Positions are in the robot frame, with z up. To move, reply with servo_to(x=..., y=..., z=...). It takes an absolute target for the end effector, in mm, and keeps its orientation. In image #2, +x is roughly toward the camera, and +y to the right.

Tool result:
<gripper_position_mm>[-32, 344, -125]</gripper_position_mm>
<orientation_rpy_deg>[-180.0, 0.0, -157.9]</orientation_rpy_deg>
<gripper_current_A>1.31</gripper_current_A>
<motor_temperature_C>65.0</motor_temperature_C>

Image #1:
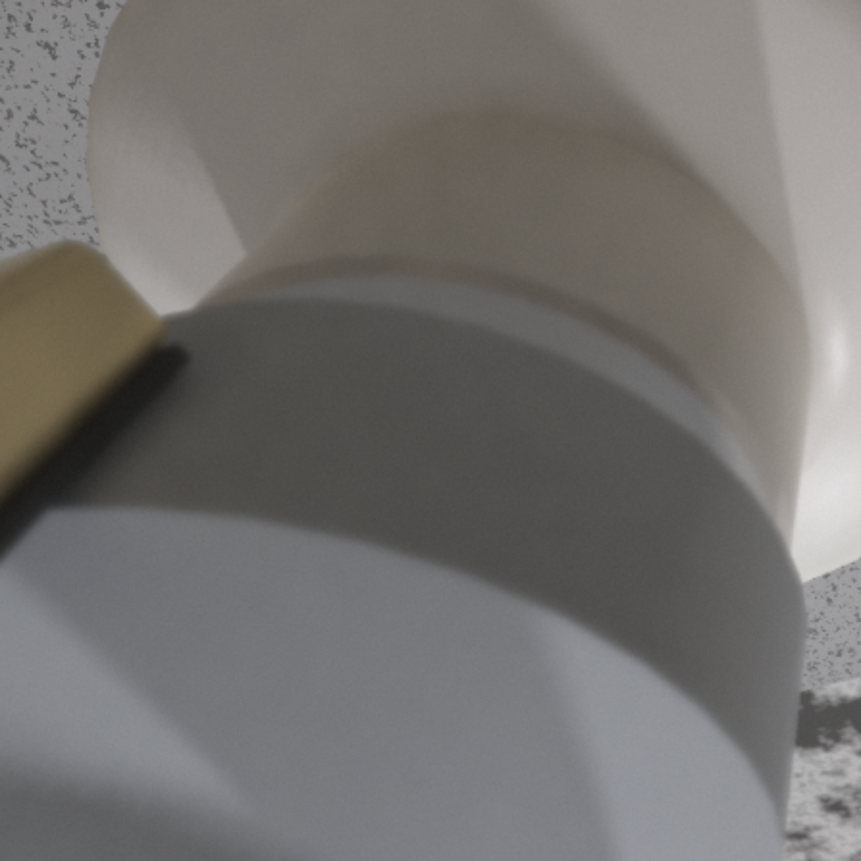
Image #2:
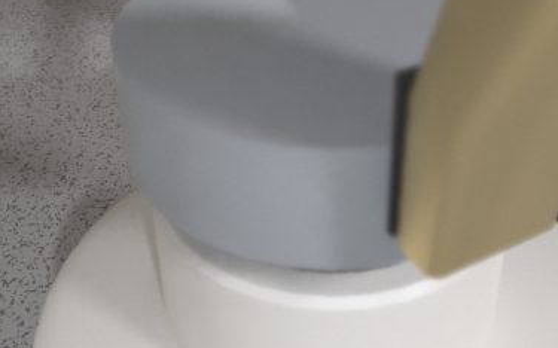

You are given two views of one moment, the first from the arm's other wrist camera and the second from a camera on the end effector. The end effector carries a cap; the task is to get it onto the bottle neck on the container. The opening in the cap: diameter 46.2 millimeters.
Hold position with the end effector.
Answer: servo_to(x=-32, y=344, z=-125)

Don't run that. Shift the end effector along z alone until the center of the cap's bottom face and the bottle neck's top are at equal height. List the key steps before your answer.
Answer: Now at [-32, 344, -125]
Move by [0, 0, -6]
x: -32 + 0 = -32
y: 344 + 0 = 344
z: -125 - 6 = -131
Answer: servo_to(x=-32, y=344, z=-131)
